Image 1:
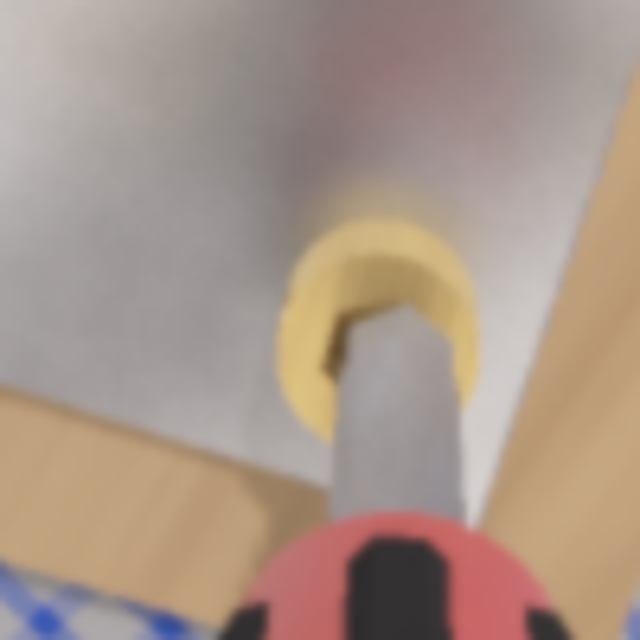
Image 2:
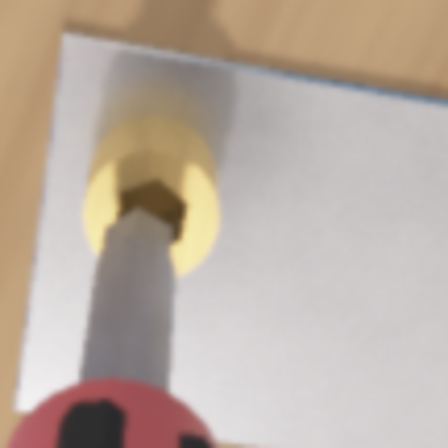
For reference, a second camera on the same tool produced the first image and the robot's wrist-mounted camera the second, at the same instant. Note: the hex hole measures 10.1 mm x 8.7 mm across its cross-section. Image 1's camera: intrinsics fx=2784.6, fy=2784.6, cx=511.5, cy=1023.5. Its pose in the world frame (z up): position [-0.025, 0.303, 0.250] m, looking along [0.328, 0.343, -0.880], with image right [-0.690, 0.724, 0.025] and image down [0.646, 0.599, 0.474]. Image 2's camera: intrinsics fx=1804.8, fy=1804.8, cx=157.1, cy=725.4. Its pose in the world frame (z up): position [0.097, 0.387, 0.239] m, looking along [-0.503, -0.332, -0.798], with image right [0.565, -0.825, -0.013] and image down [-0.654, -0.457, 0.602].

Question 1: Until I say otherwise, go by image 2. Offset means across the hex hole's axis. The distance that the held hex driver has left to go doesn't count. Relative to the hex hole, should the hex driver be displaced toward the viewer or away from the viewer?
Toward the viewer
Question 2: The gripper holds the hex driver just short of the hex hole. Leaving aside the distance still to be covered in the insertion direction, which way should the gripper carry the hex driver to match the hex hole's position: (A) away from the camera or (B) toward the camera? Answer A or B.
B
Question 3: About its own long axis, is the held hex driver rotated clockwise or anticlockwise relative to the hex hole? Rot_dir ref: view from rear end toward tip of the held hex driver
Anticlockwise
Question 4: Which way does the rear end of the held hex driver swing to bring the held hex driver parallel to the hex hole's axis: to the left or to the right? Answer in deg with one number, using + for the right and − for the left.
1
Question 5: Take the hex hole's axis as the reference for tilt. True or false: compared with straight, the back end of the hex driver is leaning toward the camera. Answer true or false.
true
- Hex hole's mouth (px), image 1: [379, 356]
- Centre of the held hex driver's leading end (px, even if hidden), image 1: [398, 360]
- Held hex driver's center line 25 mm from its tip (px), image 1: [397, 463]
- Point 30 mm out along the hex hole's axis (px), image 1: [372, 462]
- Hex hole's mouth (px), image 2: [151, 217]
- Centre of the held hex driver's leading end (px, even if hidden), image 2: [138, 244]
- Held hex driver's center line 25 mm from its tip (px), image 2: [130, 322]
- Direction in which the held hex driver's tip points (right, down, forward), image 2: [0.03, -0.57, 0.82]
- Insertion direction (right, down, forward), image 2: [0.01, -0.60, 0.80]
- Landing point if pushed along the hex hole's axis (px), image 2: [139, 227]
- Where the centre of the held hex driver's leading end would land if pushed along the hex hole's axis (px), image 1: [399, 343]
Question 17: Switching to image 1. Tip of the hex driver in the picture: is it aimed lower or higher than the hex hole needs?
higher
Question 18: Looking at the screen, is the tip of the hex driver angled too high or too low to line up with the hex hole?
Too high
